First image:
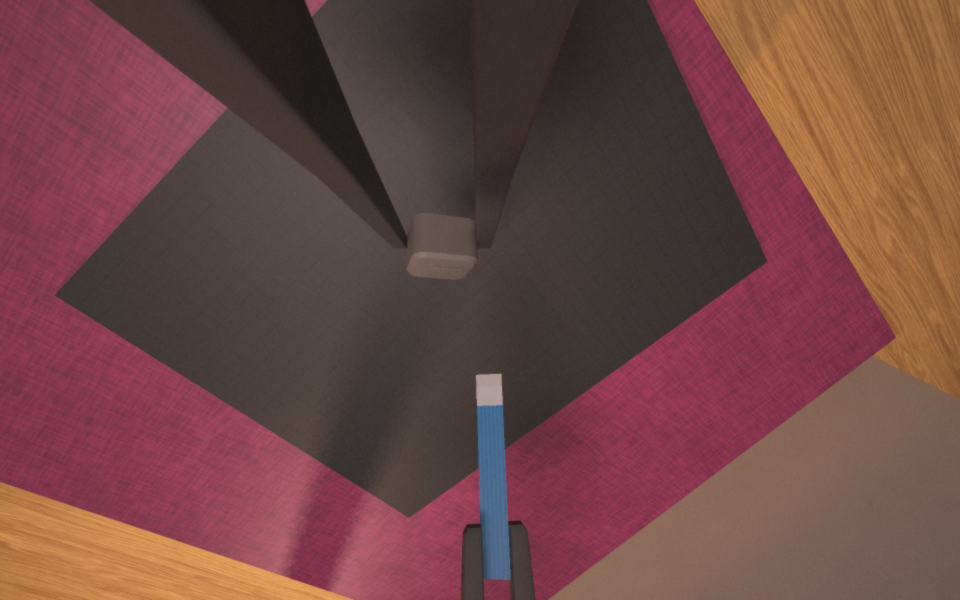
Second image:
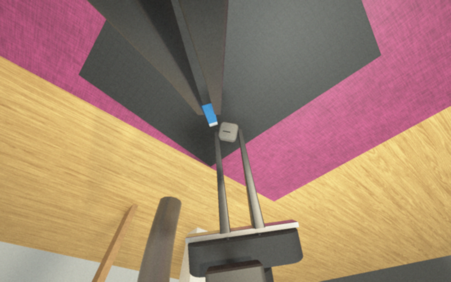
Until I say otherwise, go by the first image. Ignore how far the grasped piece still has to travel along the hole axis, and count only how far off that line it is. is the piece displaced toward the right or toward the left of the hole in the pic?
toward the right
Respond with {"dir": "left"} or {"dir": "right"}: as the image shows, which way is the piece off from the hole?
{"dir": "right"}
